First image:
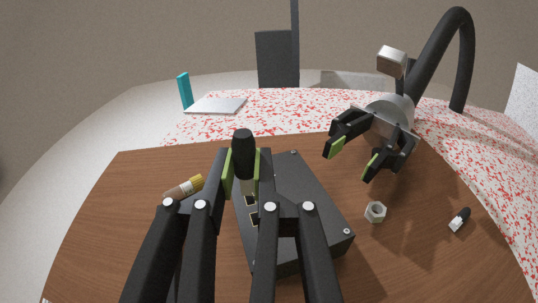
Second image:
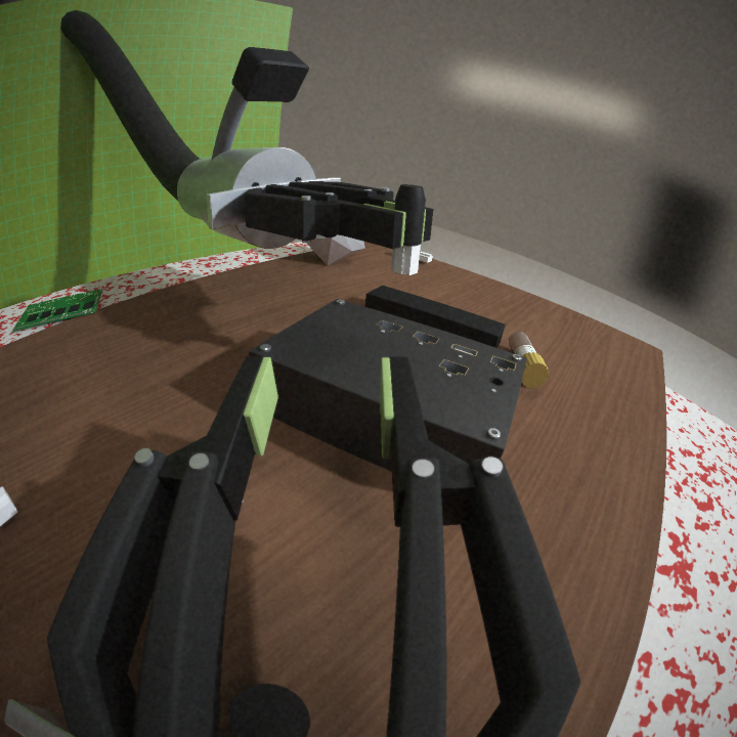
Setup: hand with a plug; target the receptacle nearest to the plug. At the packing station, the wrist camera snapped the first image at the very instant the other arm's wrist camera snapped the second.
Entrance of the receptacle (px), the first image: [256, 218]
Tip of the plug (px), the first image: [247, 189]
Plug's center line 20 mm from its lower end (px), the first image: [245, 166]
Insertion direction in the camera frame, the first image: [0.06, 0.81, 0.58]
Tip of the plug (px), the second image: [404, 271]
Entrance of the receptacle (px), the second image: [389, 325]
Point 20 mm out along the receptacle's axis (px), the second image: [394, 290]
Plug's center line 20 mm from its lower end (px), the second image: [407, 232]
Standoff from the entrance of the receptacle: 31 mm
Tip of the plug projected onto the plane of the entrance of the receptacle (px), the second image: [396, 326]
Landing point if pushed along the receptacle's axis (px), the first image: [252, 216]
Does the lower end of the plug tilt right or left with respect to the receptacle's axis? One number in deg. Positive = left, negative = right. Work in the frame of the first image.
3
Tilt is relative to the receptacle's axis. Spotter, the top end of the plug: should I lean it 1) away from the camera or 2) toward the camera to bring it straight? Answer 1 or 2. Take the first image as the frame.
1
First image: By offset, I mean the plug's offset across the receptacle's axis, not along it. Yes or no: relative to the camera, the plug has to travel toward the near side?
Yes
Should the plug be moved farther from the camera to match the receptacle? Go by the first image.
No
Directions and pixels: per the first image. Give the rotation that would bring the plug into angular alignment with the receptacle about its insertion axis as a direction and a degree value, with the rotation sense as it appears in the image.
anticlockwise 16 deg
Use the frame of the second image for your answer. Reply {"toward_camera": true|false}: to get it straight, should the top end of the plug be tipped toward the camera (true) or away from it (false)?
{"toward_camera": false}
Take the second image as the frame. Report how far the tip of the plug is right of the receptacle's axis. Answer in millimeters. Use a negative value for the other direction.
3
